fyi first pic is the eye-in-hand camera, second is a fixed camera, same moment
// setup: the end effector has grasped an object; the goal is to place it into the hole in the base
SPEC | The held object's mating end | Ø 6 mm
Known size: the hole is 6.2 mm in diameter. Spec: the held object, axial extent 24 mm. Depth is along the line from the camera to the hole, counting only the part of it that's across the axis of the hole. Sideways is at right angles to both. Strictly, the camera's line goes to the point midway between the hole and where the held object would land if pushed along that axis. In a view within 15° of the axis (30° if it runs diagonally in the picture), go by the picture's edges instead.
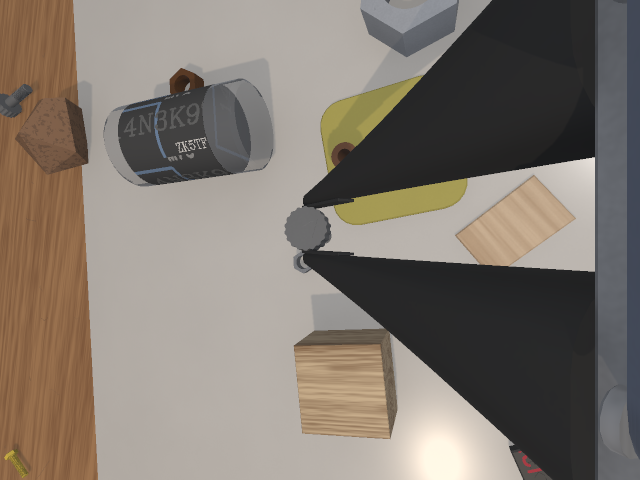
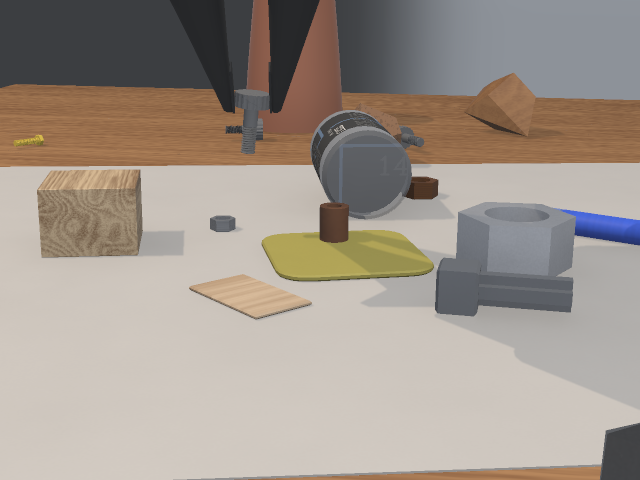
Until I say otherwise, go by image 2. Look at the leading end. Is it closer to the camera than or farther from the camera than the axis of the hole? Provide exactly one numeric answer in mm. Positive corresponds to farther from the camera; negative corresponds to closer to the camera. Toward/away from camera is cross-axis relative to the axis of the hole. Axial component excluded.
3
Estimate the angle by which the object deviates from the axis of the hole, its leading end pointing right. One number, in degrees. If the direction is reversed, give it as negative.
-6
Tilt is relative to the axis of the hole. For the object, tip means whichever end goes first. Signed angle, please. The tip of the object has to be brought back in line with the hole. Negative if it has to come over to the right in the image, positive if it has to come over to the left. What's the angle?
-6°
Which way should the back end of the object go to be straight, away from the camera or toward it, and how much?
Away from the camera, 3 degrees.
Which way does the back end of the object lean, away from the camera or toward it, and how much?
Toward the camera, 3 degrees.
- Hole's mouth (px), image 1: [344, 155]
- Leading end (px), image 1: [324, 236]
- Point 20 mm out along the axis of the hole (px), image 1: [331, 144]
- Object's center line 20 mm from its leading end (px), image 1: [309, 229]
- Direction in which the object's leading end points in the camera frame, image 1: [0.26, 0.10, 0.96]
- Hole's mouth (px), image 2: [334, 205]
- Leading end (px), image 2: [247, 152]
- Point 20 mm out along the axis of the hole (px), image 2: [335, 157]
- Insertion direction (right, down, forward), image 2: [-0.01, 0.97, 0.26]
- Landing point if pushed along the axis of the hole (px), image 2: [248, 203]
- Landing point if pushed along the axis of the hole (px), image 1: [338, 236]
